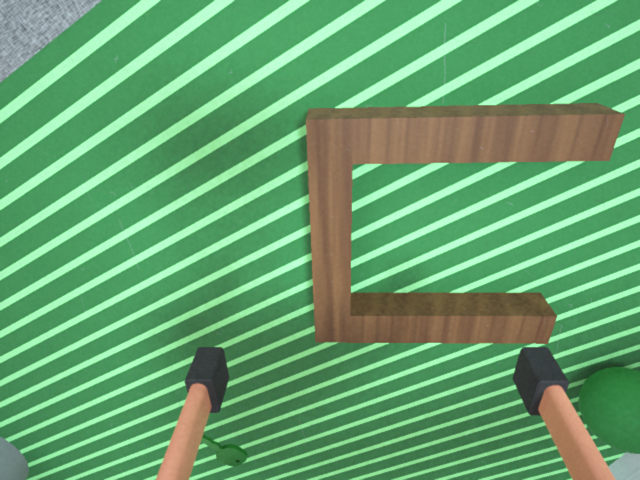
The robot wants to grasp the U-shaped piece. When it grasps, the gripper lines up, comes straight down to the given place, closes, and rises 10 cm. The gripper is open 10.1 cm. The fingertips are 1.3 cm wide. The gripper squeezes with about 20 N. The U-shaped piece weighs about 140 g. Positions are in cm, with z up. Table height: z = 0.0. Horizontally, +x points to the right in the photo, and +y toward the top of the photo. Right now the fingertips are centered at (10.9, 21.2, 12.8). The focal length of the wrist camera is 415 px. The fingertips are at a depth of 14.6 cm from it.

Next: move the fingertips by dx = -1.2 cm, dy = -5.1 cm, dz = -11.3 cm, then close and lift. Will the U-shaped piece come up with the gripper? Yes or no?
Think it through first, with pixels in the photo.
Open fingertips: (257, 288) and (412, 287)
Their height above the table: 1.5 cm
Way in: clear.
The fingers overlap it by 1.0 cm from their tips.
Width at the pads: 2.3 cm
Once gripped, the pads press on it head-on.
Weight: about 140 g
Center of mass: (412, 237), 6.0 cm horizontally from the middle of where it's gripped
The pads can hold that.
Answer: Yes

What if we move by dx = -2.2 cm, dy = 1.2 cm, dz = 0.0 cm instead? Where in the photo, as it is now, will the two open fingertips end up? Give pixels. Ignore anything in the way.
(159, 335) and (457, 335)

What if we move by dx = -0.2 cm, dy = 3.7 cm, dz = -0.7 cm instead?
(212, 265) and (526, 262)
